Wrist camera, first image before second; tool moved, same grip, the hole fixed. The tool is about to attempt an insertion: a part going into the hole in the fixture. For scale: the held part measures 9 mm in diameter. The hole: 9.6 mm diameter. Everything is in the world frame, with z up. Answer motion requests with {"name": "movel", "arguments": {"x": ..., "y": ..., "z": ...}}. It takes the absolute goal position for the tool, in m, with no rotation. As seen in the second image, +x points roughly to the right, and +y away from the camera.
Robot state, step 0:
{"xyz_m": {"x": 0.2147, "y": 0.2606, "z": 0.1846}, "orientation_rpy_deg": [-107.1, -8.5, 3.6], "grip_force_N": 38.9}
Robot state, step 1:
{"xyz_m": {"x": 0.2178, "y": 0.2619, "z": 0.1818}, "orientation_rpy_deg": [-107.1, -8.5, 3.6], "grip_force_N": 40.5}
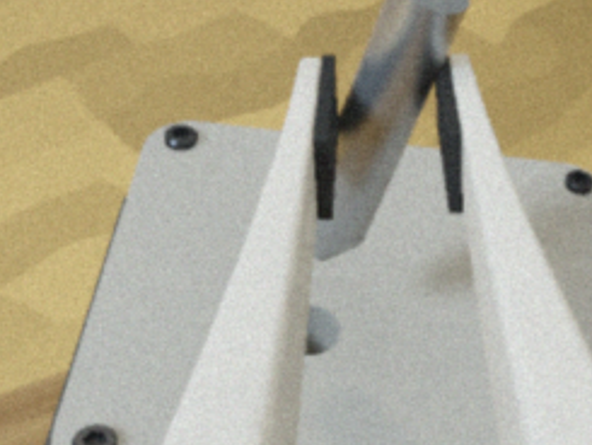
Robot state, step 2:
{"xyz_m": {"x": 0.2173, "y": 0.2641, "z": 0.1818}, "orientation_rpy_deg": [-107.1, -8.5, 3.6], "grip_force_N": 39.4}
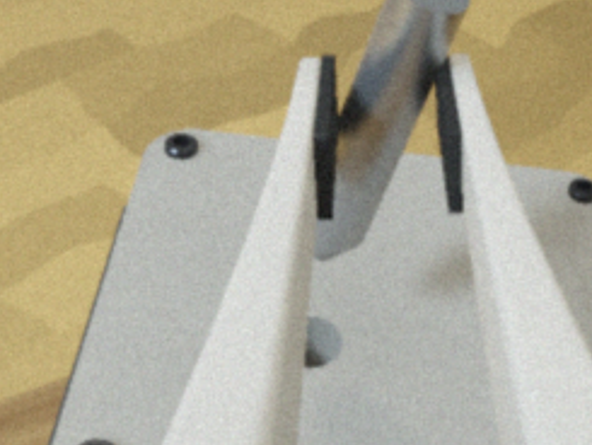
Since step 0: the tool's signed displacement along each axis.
{"x": 0.0026, "y": 0.0035, "z": -0.0028}

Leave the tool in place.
{"name": "movel", "arguments": {"x": 0.2173, "y": 0.2641, "z": 0.1818}}

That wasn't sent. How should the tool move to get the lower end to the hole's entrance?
{"name": "movel", "arguments": {"x": 0.2172, "y": 0.2652, "z": 0.1631}}
